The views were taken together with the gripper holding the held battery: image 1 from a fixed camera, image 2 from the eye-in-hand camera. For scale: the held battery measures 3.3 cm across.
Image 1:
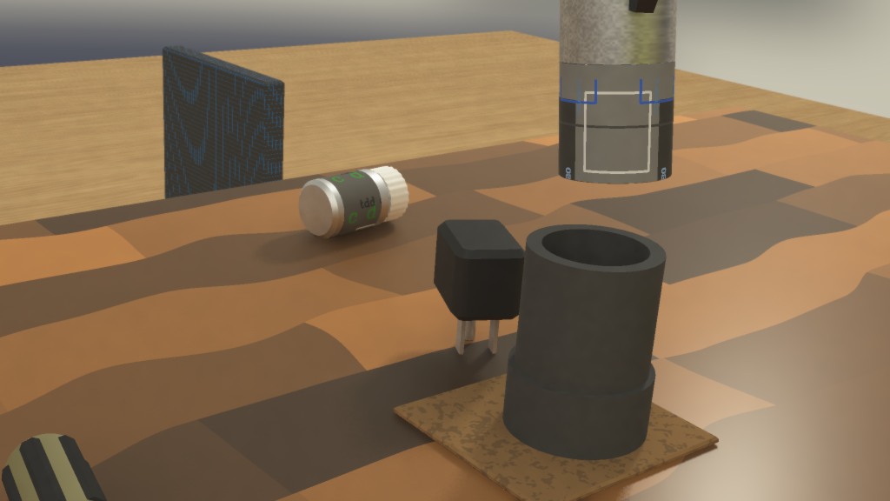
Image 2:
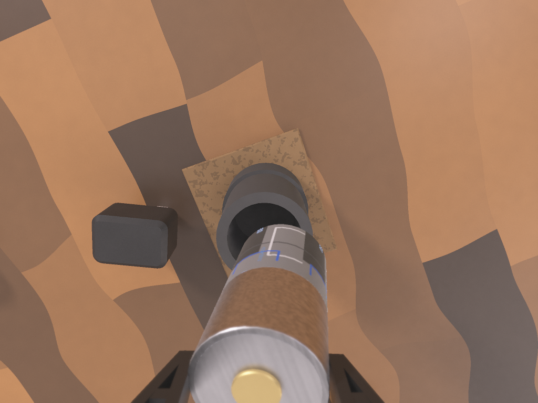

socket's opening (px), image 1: (595, 246)
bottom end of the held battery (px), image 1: (614, 174)
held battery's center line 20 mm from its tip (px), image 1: (615, 106)
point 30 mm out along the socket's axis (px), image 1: (607, 152)
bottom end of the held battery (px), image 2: (282, 264)
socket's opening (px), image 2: (264, 238)
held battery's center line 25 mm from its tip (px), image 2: (274, 300)
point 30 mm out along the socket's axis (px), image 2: (263, 268)
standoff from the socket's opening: 25.1 mm
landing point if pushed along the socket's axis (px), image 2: (280, 239)
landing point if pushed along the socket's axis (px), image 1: (604, 254)
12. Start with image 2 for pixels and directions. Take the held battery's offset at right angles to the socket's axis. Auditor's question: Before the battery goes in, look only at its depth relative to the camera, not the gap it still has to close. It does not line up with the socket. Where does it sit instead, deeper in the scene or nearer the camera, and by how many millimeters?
Deeper in the scene, 0.7 mm
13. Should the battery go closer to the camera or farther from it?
Closer
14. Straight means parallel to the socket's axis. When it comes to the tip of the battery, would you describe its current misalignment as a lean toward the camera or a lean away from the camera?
Toward
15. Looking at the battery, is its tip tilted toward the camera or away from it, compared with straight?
toward
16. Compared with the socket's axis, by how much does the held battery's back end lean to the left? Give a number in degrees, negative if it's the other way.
8
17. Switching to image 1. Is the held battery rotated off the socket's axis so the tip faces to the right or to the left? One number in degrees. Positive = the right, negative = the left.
6
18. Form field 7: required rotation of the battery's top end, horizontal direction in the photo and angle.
Right, 6°
